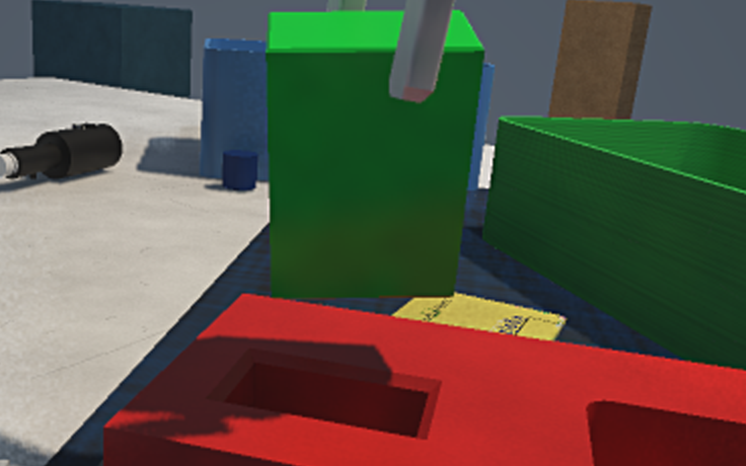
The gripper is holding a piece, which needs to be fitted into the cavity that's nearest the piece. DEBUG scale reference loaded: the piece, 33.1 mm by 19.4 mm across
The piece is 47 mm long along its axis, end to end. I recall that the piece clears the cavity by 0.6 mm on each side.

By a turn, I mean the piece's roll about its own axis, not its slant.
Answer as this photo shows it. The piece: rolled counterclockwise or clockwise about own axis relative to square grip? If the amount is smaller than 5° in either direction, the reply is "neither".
clockwise
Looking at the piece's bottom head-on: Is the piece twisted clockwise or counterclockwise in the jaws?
counterclockwise
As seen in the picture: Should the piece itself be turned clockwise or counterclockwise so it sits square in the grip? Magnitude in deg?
counterclockwise, 20°
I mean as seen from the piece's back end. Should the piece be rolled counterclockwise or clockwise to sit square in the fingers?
counterclockwise
